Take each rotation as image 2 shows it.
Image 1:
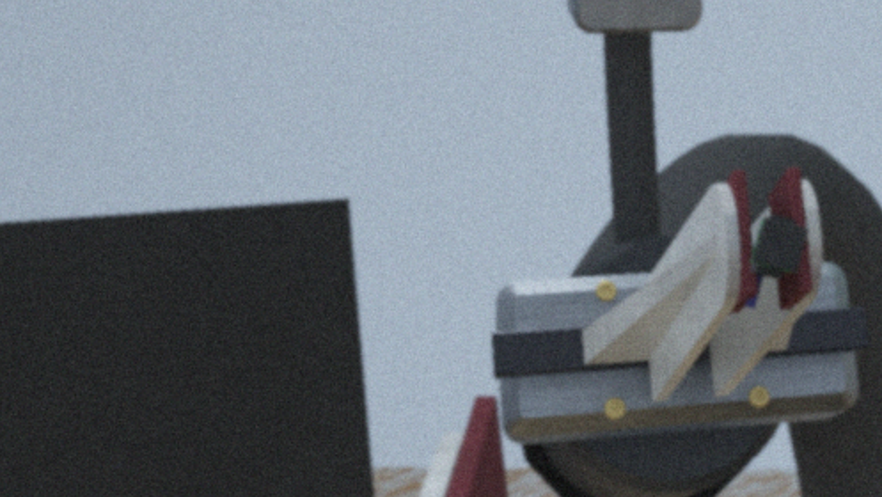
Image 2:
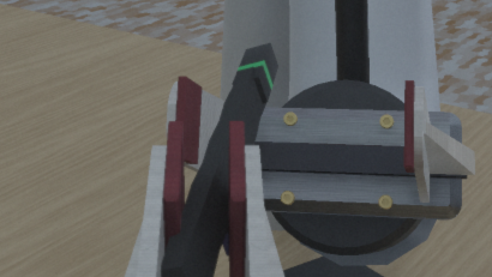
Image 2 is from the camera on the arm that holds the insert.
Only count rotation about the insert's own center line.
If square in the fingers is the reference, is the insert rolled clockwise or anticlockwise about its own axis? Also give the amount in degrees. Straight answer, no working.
Anticlockwise, 19 degrees
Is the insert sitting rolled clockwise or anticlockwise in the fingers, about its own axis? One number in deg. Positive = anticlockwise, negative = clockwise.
+19
